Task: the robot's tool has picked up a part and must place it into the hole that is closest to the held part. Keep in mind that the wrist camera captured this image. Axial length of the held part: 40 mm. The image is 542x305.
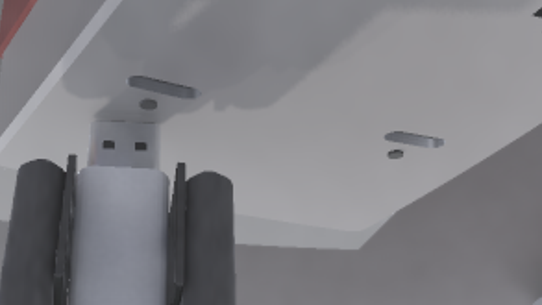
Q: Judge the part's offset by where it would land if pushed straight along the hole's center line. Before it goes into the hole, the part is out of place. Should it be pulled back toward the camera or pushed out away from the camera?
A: Pulled back

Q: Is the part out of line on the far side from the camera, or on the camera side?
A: On the far side from the camera, 9.2 mm.

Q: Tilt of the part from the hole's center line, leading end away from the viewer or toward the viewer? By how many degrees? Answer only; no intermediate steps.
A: away, 3°

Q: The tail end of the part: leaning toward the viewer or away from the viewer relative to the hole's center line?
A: toward

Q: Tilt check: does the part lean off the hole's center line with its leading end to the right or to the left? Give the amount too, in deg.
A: left, 1°

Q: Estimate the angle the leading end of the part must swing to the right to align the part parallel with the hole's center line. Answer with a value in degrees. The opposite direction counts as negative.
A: 1

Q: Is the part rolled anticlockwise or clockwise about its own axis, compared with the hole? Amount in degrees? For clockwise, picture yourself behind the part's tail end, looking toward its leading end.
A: anticlockwise, 20°

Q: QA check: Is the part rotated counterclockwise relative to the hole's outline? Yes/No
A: Yes

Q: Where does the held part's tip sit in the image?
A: [125, 125]

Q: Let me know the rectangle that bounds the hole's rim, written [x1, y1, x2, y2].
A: [125, 75, 201, 99]

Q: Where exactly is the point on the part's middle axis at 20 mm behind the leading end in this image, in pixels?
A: [117, 285]

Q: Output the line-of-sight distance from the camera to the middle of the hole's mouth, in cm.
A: 11.3 cm

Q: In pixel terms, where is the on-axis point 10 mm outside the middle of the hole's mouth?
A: [159, 171]

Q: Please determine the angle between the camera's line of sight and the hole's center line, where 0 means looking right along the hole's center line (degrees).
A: 63°

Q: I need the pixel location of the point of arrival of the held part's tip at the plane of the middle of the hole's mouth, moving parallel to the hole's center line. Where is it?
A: [126, 121]
